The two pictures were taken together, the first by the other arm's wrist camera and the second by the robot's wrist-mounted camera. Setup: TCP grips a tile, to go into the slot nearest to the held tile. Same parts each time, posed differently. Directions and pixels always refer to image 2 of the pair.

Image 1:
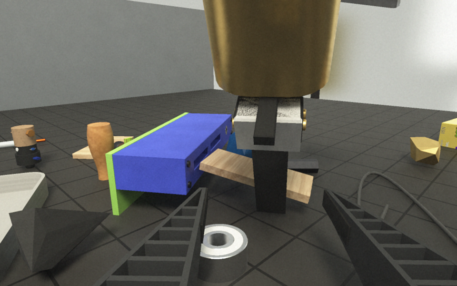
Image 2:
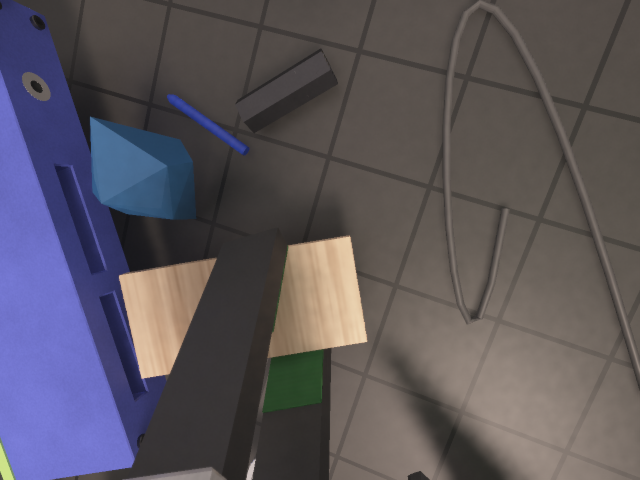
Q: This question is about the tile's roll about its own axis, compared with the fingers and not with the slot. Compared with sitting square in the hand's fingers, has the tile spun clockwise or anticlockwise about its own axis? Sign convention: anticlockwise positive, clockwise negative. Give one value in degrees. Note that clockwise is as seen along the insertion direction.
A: -29
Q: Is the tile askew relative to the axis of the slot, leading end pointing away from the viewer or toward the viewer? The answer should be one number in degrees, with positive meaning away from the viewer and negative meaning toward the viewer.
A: -13
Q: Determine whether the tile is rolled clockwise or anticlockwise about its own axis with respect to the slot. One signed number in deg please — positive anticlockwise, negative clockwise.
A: +1
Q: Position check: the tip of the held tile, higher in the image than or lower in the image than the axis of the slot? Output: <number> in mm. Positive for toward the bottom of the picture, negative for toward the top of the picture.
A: -6.4
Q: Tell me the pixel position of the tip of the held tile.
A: [134, 325]

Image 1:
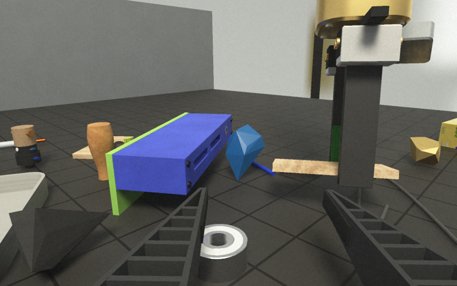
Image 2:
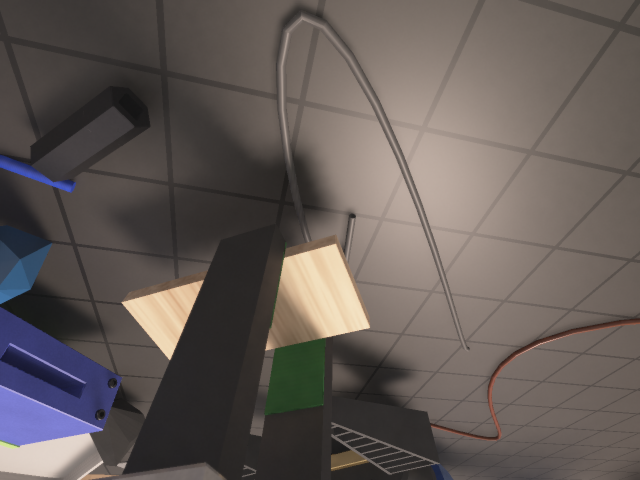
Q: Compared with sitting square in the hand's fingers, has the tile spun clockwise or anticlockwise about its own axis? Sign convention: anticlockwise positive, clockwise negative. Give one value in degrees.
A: -5
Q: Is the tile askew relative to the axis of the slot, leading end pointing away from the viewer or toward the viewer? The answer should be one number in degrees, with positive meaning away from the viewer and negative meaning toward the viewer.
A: 0
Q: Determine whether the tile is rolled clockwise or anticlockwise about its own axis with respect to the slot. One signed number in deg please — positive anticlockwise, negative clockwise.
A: -13
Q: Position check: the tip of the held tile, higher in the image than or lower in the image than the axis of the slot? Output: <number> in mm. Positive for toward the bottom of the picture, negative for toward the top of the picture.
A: -5.8
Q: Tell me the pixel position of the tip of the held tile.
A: [154, 332]

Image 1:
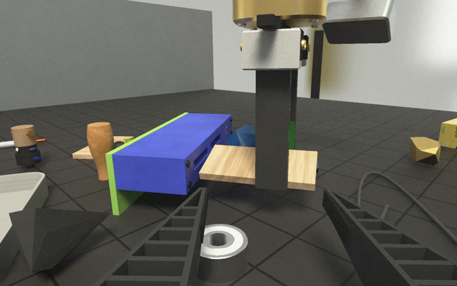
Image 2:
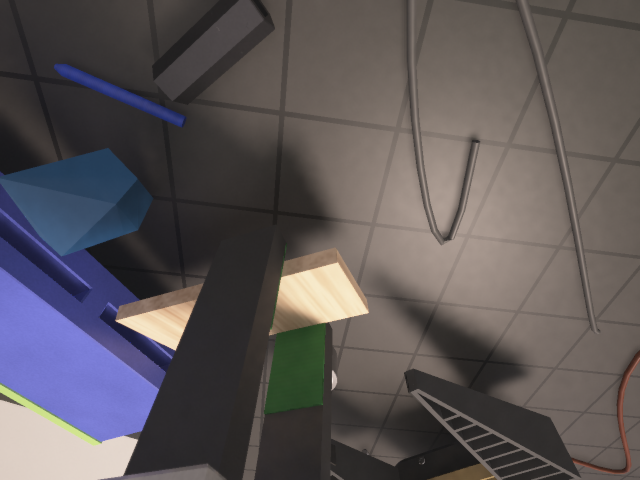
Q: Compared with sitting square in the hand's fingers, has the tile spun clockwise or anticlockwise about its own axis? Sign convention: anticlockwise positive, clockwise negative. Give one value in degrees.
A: +17
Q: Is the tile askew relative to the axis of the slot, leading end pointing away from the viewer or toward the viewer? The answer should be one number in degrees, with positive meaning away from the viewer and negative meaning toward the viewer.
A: -3
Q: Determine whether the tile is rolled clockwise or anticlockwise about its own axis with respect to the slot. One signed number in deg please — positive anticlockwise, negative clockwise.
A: +17
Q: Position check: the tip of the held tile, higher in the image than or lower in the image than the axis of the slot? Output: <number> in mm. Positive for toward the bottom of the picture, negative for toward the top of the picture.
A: -1.7
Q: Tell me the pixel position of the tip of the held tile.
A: [153, 332]

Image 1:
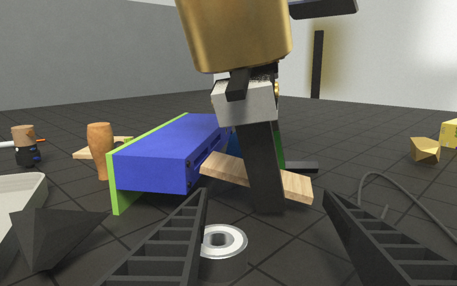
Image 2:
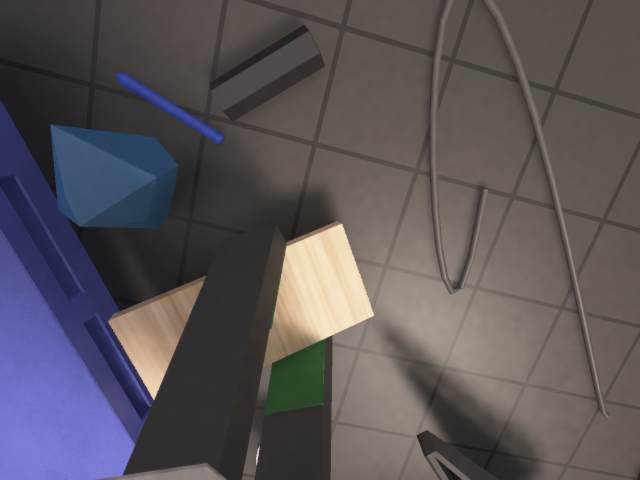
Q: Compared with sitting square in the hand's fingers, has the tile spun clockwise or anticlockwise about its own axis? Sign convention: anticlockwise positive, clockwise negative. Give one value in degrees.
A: -17
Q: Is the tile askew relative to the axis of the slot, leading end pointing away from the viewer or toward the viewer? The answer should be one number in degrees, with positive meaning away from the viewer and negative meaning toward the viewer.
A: -12
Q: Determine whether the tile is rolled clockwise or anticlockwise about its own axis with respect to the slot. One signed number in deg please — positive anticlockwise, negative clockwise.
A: 0
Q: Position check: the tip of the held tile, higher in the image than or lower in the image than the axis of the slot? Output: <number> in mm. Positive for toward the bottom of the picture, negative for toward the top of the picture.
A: +0.9
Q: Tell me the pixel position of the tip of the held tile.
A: [137, 365]
